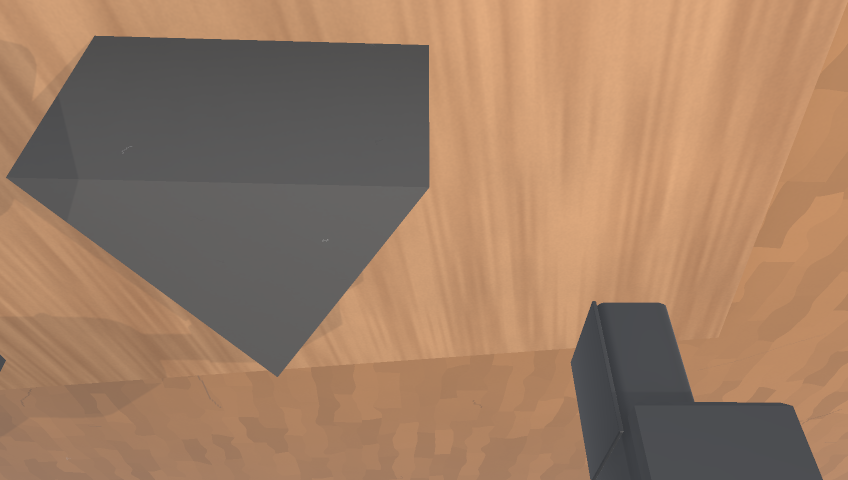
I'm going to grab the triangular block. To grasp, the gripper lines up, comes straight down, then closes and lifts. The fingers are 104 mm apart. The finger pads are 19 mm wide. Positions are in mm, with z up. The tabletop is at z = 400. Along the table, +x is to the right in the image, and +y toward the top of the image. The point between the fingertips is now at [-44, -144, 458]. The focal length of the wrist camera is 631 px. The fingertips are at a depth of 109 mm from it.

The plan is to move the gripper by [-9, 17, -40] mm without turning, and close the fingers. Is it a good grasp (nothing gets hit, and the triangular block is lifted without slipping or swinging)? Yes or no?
Yes
